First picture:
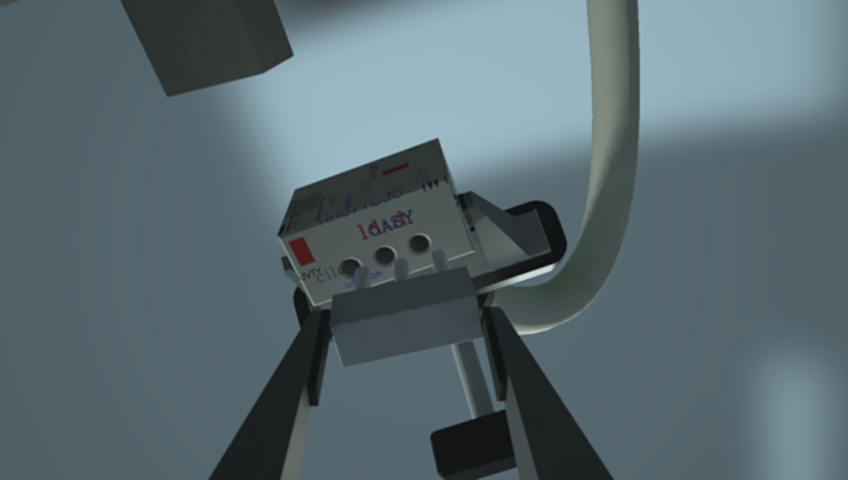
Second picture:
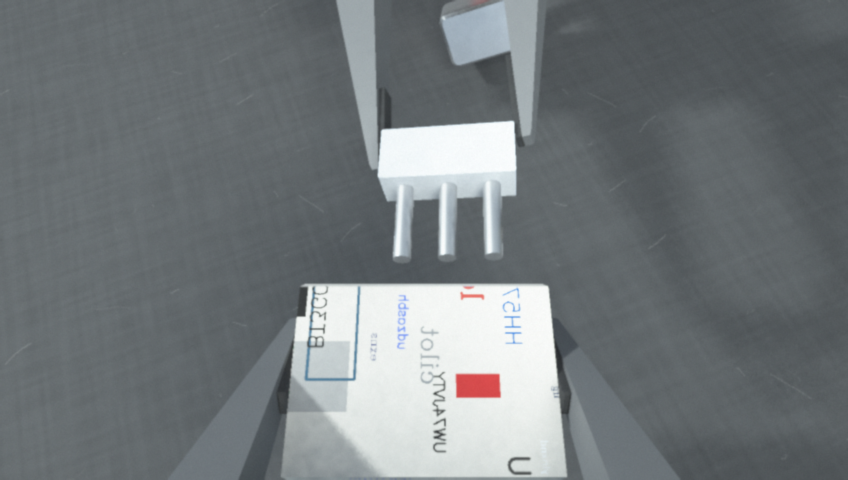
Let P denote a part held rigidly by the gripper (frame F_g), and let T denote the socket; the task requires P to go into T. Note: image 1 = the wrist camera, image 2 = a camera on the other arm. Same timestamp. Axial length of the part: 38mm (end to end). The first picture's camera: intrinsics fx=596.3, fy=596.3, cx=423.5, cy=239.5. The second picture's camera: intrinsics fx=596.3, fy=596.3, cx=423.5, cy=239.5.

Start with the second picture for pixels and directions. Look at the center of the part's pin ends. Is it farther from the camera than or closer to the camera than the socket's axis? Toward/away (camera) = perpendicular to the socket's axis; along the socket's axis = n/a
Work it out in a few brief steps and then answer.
The second picture: leading end at (447, 257), socket at (425, 297)
The first picture: leading end at (400, 264), socket at (384, 256)
Let g be the gap along the axis, d the offset away from the second picture's camera, and s the offset to the right in the second picture
s ≈ 5.5 mm
In the second picture it looks 10.1 mm out along the axis: 0.93 g - 0.36 d + 0.01 s = 10.1
In the first picture it looks 2.5 mm out along the axis: 0.46 g - 0.84 d - 0.3 s = 2.5
Solving: g = 11.3 mm, d = 1.2 mm
So: farther
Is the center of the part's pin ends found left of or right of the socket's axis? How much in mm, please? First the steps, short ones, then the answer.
Leading end at (447, 257), socket at (425, 297)
Gap along the axis ≈ 11.2 mm
Pushed straight in, it lands at (448, 298)
Its miss has a component of 22.1 px right
Scale that way ≈ 3.99 px/mm
Offset = 22.1 / 3.99 = 5.5 mm
So: right, 5.5 mm
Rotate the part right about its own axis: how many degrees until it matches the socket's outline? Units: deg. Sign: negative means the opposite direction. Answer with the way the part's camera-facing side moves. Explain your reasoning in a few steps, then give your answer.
Across its leading end, its midline runs from (393, 259) to (502, 256)
Matched to the socket, that would run from (392, 256) to (501, 259)
So it's rolled about 8° left
So: 8
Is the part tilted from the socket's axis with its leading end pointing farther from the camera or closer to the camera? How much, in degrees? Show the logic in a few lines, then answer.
Leading end at (447, 257)
30 mm back along its center line: (448, 162)
If it were straight, that would be at (445, 161)
The difference has a component of 0.9 px farther from the camera
At about 2.0 px/mm, that's 0.9 / 2.0 = 0.4 mm
Its tail end leans asin(0.4 / 30) = 1° that way, so its leading end points closer to the camera
So: closer, 1°
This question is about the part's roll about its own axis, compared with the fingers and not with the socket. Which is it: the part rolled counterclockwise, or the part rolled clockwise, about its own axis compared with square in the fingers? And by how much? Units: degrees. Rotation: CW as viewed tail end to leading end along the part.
counterclockwise, 11°
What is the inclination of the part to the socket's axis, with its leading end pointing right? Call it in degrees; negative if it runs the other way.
-2
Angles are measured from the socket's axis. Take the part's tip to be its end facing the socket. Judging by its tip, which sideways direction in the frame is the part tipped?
Left
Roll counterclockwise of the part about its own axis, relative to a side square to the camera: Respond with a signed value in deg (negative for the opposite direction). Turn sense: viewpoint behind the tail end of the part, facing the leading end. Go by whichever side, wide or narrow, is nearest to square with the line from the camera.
-7
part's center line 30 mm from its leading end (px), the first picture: (406, 315)
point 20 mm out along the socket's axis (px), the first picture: (384, 287)
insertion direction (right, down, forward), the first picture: [-0.06, -0.43, 0.90]
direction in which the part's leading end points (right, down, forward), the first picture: [-0.08, -0.41, 0.91]
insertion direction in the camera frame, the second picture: [0.00, 0.89, -0.45]
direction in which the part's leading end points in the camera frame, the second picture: [-0.03, 0.89, -0.46]
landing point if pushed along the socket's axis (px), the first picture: (399, 248)
